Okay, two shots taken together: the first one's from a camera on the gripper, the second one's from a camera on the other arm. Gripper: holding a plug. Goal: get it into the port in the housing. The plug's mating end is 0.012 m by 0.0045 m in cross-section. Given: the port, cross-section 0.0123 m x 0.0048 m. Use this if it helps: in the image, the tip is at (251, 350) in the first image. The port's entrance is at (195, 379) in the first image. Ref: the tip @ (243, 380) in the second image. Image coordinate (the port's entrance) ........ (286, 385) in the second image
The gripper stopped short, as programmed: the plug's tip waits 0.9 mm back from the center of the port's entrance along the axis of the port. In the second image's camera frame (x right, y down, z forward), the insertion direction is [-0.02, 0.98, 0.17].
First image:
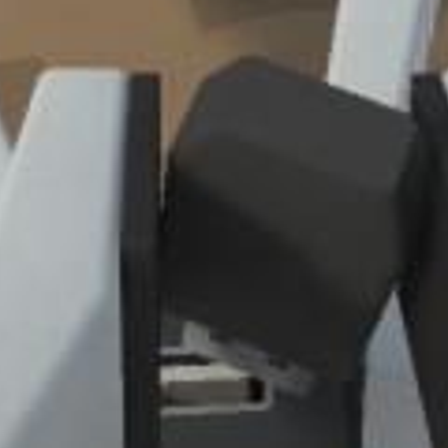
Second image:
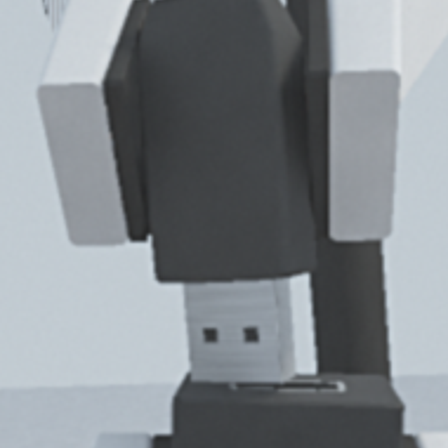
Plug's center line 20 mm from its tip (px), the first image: (275, 262)
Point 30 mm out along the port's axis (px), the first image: (182, 245)
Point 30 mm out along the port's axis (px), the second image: (294, 128)
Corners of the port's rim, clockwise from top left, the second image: (236, 380), (337, 383), (339, 390), (234, 387)
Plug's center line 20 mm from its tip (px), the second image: (229, 208)
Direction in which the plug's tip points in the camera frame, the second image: [0.08, 0.98, 0.17]
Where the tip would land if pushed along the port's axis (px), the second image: (243, 387)
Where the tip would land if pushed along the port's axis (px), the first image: (251, 354)
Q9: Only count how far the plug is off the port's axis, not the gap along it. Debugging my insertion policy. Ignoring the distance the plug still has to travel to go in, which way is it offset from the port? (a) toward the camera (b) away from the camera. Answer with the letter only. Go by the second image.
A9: a
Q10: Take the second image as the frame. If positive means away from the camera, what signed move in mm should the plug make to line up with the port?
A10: +2.0 mm
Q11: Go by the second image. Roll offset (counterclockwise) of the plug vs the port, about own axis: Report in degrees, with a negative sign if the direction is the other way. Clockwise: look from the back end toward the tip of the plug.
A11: -24.7
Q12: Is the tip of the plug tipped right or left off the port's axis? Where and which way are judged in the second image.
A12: Right
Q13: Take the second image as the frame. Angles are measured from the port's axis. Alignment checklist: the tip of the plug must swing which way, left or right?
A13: left
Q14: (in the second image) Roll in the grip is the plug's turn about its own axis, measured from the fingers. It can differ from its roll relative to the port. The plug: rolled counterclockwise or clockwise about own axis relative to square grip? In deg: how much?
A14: 22.3 deg clockwise
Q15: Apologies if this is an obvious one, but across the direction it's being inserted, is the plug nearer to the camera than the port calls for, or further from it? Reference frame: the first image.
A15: further
